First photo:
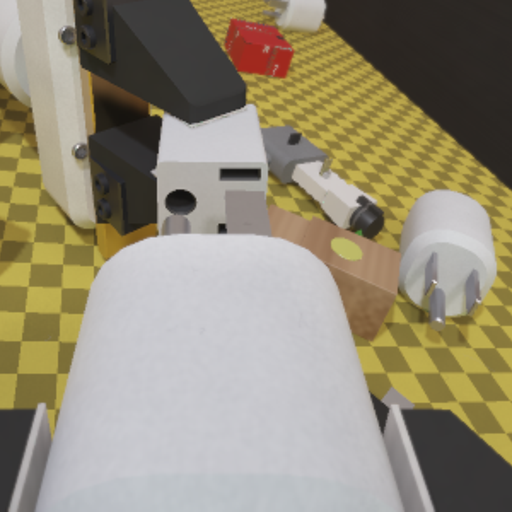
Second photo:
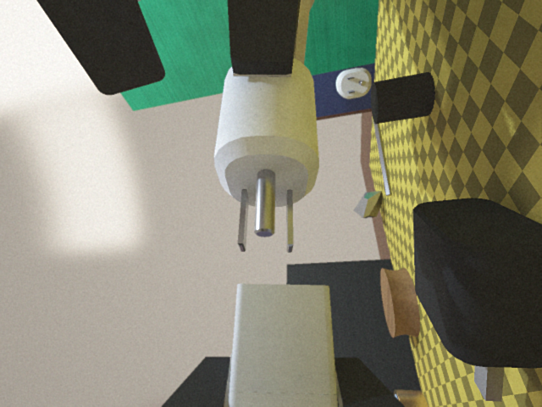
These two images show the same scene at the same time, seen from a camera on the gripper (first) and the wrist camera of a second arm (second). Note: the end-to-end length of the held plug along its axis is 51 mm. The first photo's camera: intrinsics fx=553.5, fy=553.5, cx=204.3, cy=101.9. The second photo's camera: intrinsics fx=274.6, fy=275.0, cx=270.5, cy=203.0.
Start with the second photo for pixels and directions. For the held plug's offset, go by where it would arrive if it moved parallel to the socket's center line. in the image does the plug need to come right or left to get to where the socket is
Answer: right

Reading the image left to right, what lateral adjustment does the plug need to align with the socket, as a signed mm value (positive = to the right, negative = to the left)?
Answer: +4.2 mm
